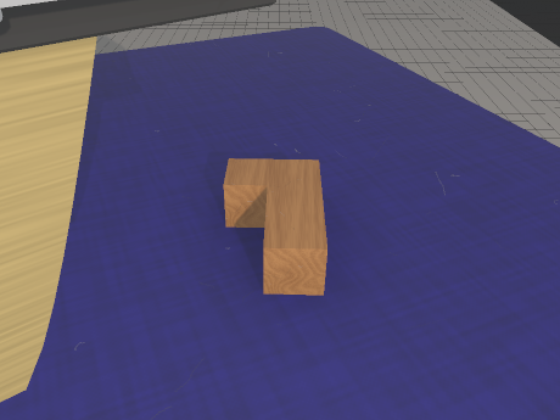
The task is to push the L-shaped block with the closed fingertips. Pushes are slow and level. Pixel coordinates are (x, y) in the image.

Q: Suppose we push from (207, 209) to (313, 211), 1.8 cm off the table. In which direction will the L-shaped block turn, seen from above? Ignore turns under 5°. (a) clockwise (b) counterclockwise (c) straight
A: b
